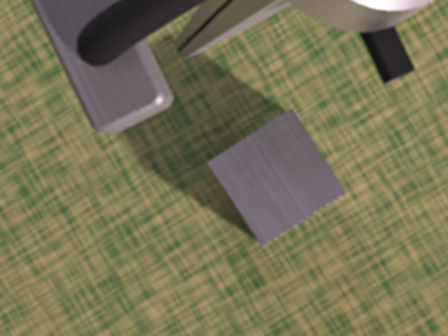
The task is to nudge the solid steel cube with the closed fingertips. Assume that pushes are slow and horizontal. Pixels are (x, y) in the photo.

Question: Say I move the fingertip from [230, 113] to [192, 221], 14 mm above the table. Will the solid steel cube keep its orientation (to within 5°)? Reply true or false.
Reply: false
